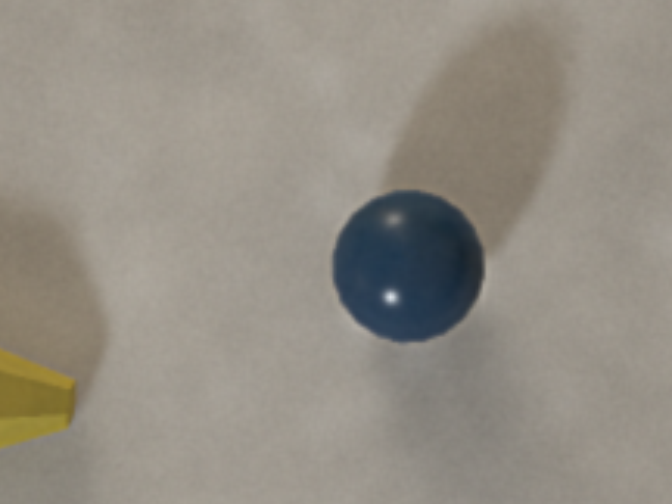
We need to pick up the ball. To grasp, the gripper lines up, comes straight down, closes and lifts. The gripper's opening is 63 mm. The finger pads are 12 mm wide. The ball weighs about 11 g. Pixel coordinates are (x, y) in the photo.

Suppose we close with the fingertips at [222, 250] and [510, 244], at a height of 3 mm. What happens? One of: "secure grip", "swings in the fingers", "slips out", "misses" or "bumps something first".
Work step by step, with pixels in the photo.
Way in: clear.
The fingers overlap it by 29 mm from their tips.
Width at the pads: 31 mm
Once gripped, the pads press on it head-on.
Weight: about 11 g
Center of mass: [408, 266], 7 mm horizontally from the middle of where it's gripped
The pads can hold that.
Answer: secure grip
